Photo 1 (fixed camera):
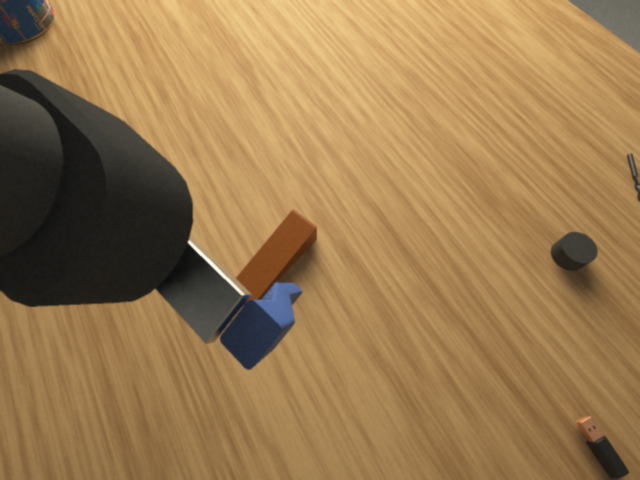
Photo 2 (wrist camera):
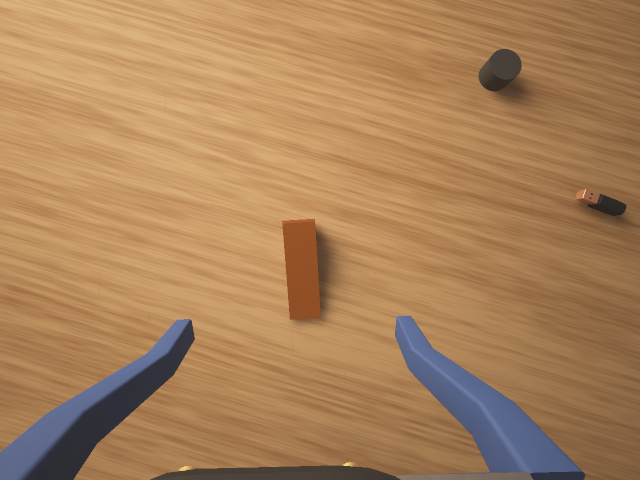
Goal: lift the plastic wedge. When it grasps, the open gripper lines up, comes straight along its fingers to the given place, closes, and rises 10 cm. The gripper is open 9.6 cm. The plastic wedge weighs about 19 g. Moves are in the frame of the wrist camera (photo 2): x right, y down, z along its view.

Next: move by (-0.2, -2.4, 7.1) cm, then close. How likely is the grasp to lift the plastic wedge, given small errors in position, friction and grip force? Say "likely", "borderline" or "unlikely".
unlikely

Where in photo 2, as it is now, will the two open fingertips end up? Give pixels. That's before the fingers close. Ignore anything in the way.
(234, 265) and (367, 264)

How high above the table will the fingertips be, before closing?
1.8 cm
